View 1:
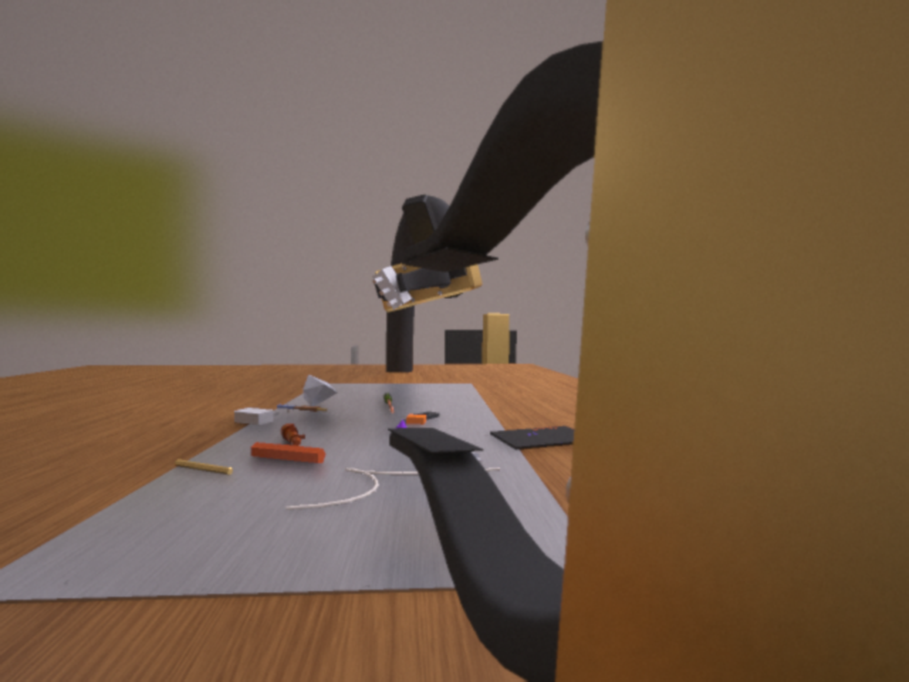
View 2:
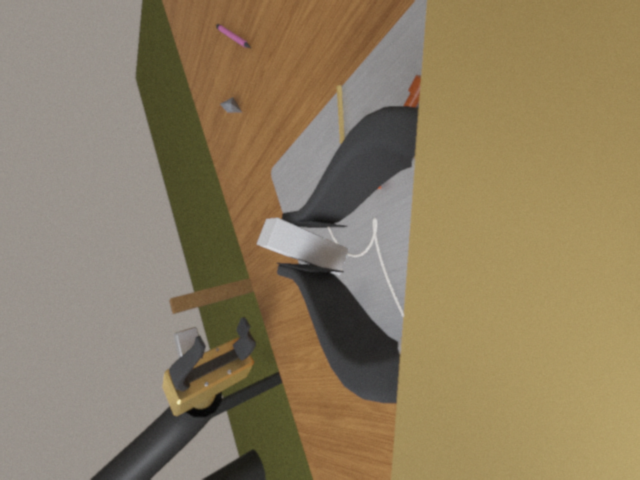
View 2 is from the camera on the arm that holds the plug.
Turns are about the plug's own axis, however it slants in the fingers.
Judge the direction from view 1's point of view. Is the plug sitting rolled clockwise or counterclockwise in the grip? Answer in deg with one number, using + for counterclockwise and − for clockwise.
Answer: 17

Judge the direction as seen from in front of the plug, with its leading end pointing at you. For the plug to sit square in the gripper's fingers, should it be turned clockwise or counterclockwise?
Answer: clockwise

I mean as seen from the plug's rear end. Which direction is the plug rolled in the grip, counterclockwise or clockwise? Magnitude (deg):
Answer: 17° clockwise

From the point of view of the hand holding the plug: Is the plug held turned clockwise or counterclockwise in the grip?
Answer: clockwise
